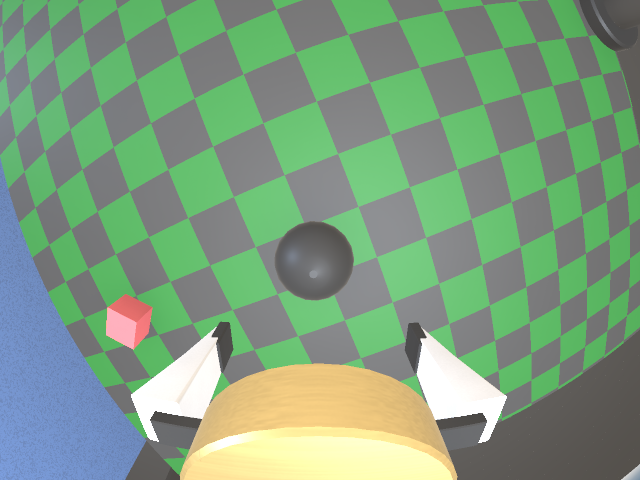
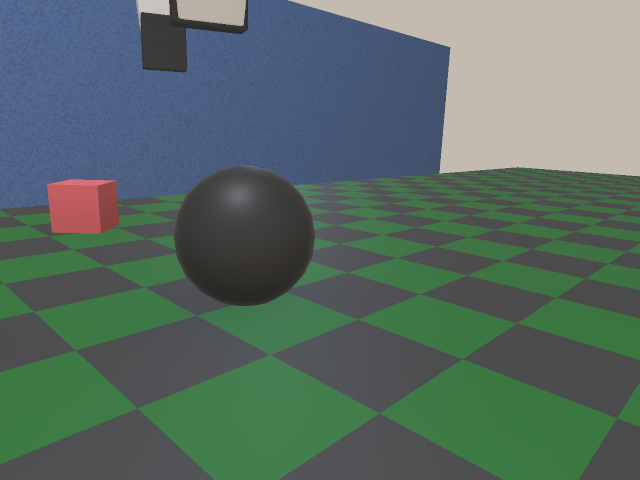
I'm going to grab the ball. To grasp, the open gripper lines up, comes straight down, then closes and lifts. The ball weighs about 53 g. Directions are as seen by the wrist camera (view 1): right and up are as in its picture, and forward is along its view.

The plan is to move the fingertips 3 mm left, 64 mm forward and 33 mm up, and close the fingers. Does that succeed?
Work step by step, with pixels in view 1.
Open fingertips: (250, 267) and (381, 267)
Their height above the table: 24 mm
Way in: clear.
The fingers overlap it by 32 mm from their tips.
Width at the pads: 55 mm
Once gripped, the pads press on it head-on.
Weight: about 53 g
Center of mass: (314, 260), 7 mm horizontally from the middle of where it's gripped
The pads can hold that.
Answer: Yes

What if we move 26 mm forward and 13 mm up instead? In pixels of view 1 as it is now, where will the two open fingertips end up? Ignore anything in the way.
(242, 304) and (396, 304)

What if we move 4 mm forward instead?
(233, 334) and (404, 335)
